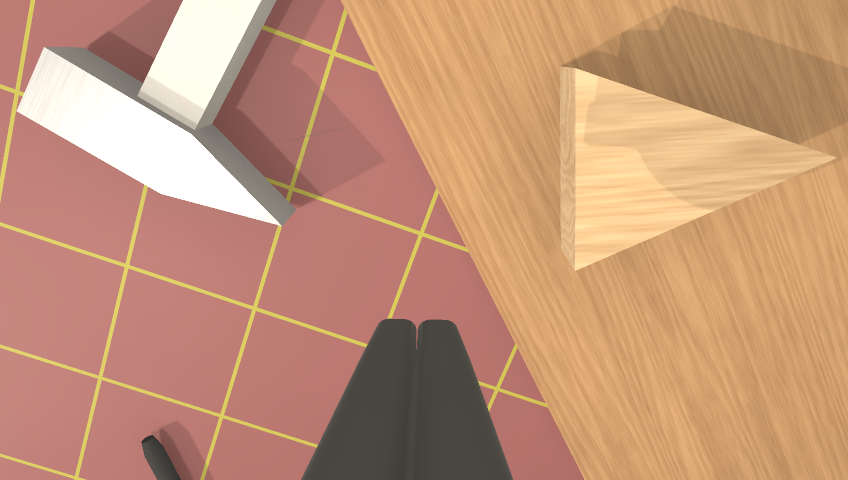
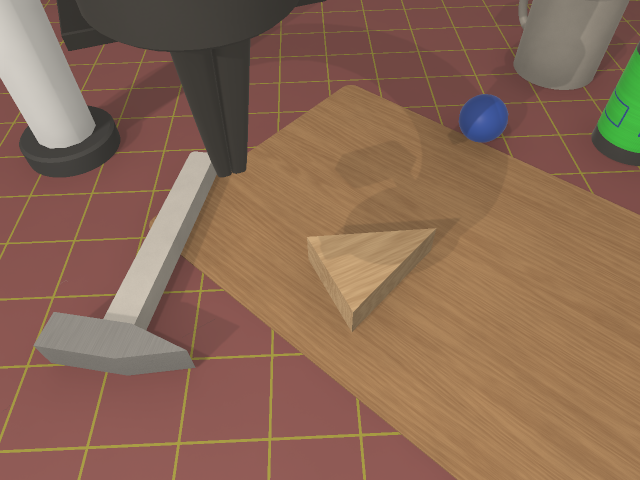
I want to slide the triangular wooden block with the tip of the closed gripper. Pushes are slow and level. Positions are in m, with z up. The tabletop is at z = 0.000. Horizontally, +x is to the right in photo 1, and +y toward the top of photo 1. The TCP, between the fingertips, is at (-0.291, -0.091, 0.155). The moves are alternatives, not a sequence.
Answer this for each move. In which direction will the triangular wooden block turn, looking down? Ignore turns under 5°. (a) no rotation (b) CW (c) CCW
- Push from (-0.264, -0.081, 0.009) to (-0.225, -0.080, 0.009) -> a
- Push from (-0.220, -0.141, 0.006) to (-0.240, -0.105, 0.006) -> b
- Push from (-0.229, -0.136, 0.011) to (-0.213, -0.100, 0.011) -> b
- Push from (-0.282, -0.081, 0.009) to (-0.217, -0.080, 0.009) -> a
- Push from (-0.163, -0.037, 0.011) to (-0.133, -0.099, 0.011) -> b
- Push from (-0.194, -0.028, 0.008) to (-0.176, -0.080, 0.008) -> b
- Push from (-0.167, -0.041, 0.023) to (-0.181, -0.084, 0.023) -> b
